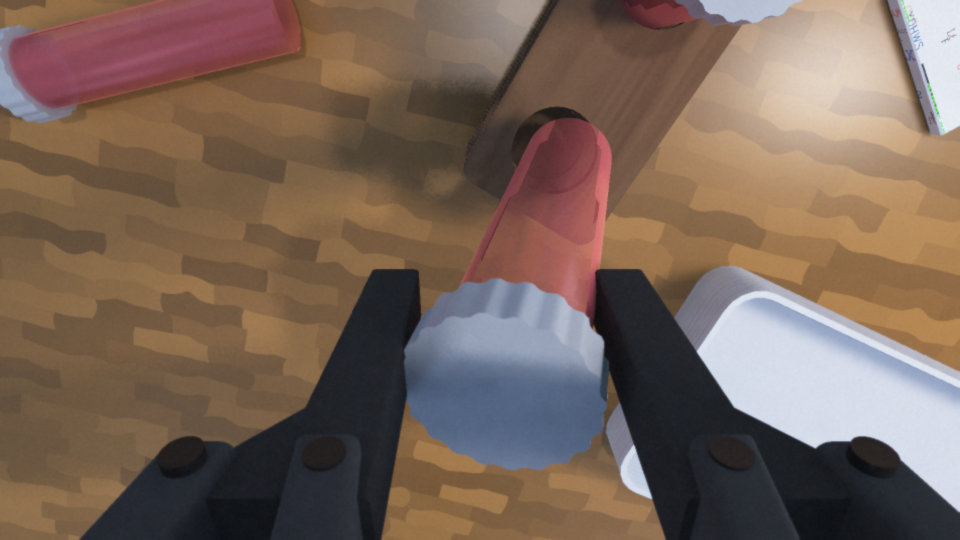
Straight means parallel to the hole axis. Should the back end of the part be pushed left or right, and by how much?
Right, 14°

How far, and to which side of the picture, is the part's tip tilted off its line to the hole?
14° to the right

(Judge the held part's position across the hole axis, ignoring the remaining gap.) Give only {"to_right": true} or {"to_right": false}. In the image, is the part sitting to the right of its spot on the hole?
{"to_right": true}

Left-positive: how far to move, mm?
3.0 mm

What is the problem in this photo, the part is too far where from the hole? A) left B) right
B

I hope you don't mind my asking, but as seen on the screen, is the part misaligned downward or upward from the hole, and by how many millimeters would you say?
Downward, 1.0 mm

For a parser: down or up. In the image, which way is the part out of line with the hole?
down

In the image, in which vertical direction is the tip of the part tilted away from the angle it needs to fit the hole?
Up

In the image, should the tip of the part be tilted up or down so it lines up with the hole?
down
